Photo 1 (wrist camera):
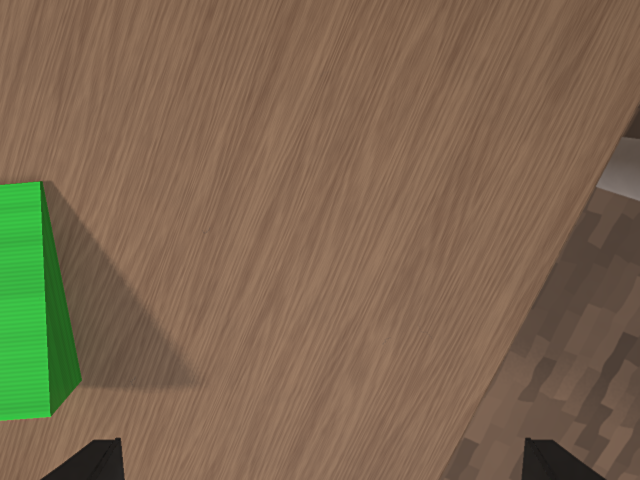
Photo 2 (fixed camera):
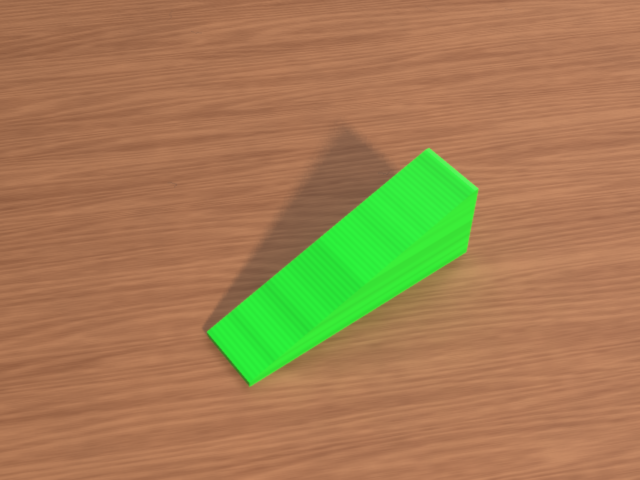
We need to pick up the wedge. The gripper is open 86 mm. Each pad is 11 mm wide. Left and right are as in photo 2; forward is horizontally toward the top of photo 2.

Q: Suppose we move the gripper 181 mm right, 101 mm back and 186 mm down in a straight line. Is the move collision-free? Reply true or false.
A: true
